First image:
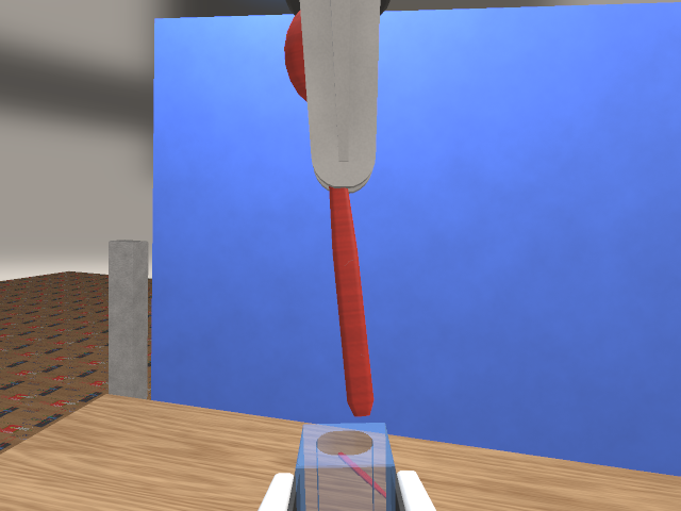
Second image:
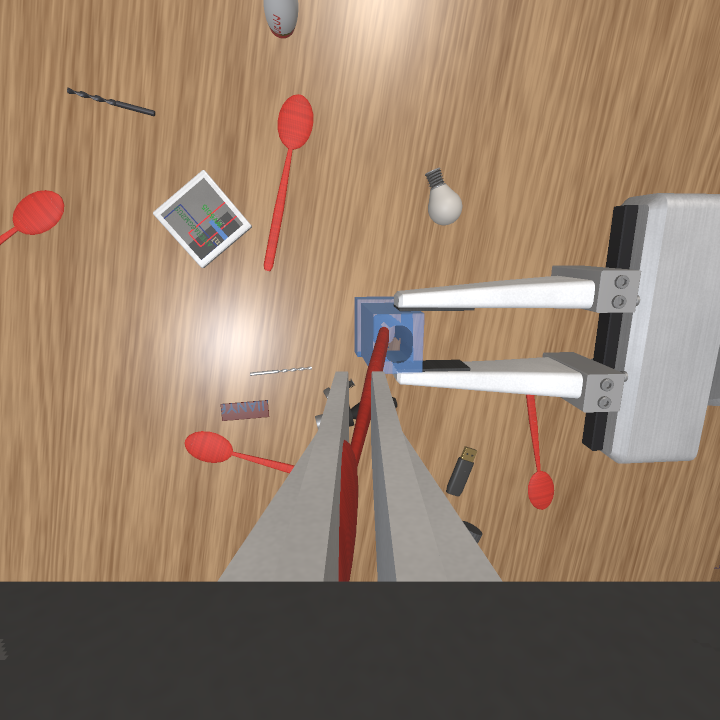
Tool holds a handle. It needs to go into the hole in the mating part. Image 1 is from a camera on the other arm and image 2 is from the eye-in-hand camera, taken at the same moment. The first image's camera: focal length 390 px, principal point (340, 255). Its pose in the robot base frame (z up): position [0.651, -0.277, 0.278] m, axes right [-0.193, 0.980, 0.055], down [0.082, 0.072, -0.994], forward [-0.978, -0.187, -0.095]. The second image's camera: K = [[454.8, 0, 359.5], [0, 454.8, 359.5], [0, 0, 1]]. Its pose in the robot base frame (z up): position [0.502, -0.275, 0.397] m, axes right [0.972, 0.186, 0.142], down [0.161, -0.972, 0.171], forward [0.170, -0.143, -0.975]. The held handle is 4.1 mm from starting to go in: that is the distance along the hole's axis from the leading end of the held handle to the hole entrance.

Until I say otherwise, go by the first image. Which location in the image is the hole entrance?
(344, 442)
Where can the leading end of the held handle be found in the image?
(362, 415)
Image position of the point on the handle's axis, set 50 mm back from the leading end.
(344, 250)
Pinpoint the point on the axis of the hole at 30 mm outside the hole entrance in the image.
(342, 337)
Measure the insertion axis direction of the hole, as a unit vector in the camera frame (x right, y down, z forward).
[0.02, 1.00, 0.09]
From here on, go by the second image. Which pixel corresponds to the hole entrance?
(398, 344)
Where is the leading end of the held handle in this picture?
(384, 333)
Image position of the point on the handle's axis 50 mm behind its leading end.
(373, 379)
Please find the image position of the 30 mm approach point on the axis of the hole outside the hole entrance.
(417, 362)
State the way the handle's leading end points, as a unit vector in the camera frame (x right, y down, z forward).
[0.12, -0.32, 0.94]
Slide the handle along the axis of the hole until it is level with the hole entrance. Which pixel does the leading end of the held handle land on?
(382, 332)
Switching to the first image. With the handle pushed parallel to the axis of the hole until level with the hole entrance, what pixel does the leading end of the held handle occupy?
(362, 428)
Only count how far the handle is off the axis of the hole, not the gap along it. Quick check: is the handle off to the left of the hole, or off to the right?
It's off to the right.
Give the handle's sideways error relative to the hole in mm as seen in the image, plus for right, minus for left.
+5.2 mm
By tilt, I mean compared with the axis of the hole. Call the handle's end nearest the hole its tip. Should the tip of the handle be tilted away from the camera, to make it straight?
Yes
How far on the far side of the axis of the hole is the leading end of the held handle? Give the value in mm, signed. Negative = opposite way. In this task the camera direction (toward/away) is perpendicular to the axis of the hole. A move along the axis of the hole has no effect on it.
7.0
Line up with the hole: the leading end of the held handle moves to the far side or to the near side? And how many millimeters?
near side, 7.0 mm
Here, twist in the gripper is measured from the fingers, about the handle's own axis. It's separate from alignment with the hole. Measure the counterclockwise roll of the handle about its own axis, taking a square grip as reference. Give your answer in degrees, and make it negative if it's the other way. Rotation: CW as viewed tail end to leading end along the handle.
0.3
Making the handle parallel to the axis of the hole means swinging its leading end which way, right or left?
left
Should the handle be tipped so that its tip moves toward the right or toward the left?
Its tip should move toward the left.
